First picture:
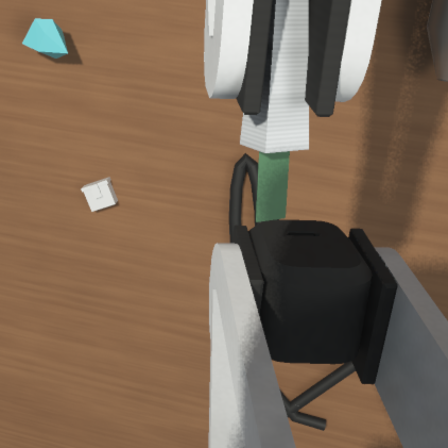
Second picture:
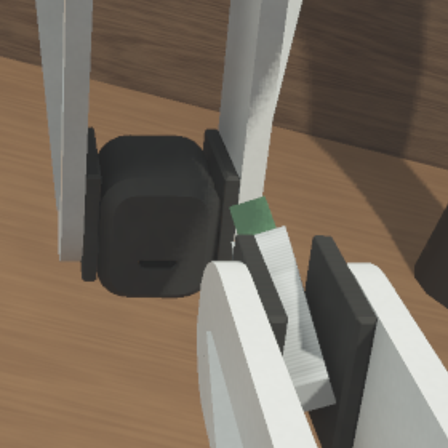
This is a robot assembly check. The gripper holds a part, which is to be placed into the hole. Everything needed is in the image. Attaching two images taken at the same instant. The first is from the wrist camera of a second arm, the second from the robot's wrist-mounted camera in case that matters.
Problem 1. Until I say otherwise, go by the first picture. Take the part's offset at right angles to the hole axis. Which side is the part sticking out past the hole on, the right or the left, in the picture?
left
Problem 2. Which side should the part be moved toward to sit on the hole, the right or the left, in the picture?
right
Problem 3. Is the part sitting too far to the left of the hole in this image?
Yes
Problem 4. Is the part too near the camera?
Yes
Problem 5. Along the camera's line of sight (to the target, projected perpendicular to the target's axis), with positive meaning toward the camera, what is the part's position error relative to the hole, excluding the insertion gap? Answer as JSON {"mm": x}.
{"mm": 18}
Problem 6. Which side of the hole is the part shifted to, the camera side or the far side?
The camera side, 18 mm.
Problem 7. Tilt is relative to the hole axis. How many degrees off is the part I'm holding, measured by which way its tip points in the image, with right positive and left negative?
3°
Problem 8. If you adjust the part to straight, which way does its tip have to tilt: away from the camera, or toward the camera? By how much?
Away from the camera, 6 degrees
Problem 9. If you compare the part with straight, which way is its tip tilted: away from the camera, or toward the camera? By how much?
Toward the camera, 6 degrees
